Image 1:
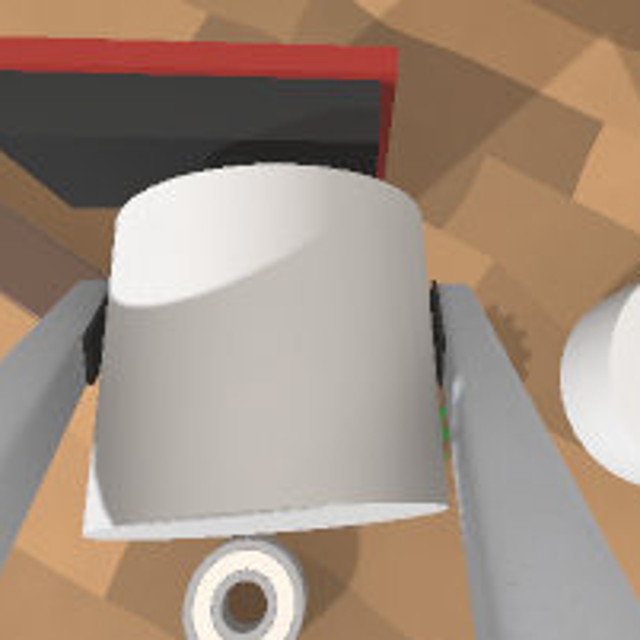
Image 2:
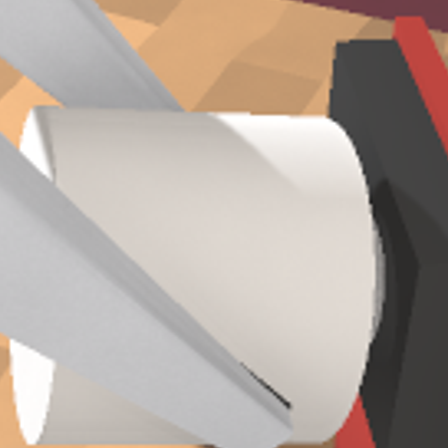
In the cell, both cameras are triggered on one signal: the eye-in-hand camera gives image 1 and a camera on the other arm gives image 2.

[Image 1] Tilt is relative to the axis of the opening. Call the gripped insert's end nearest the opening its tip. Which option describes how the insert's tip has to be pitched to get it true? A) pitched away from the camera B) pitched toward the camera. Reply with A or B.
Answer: B

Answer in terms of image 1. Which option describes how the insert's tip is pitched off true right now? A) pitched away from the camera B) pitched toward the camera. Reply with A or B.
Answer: A

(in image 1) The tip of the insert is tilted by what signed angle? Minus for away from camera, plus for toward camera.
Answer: -9°

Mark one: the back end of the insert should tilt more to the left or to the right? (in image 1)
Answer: left

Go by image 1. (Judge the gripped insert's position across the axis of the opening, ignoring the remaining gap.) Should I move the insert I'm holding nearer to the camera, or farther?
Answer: I should move it farther.

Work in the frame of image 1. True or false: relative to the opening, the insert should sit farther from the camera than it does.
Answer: True

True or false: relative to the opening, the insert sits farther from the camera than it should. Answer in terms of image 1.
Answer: False
